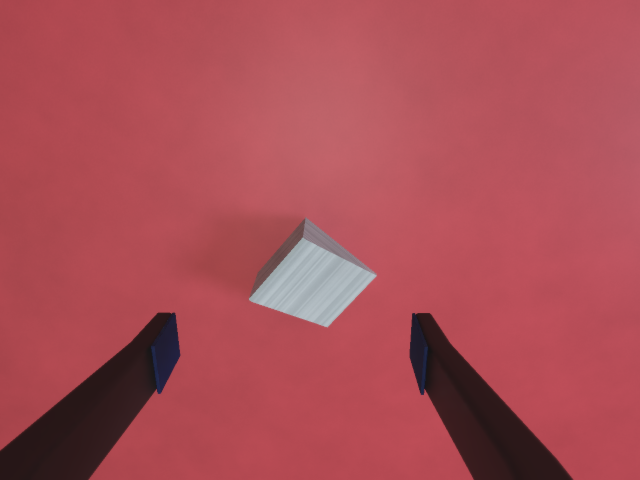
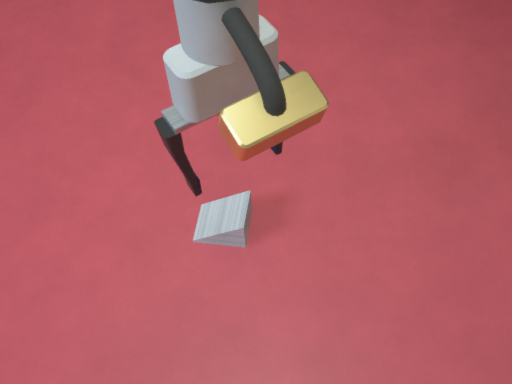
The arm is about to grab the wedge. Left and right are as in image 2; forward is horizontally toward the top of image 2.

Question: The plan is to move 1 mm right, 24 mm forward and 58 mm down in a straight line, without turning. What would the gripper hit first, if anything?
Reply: Nothing
